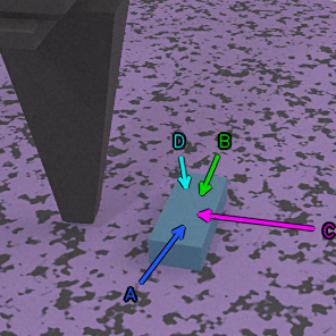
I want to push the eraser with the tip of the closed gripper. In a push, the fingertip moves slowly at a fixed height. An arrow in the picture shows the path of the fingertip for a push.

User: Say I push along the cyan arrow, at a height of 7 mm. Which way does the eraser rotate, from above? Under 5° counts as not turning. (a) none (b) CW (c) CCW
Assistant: a
